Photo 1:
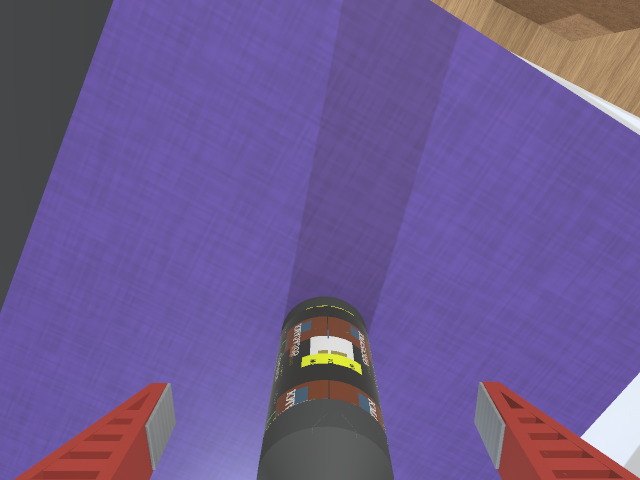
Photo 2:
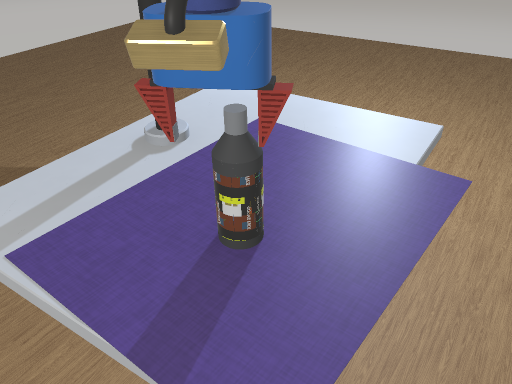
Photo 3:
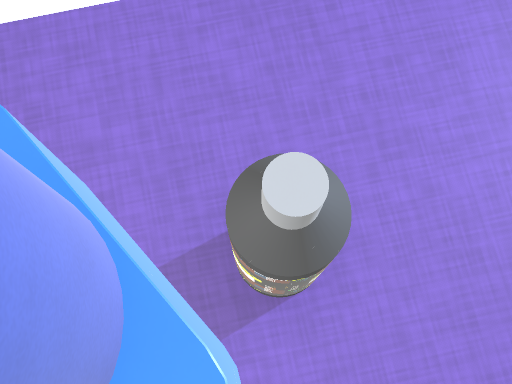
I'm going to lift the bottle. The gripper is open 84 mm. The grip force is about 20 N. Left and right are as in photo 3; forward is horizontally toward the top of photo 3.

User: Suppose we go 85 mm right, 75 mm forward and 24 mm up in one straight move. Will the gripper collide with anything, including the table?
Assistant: No.
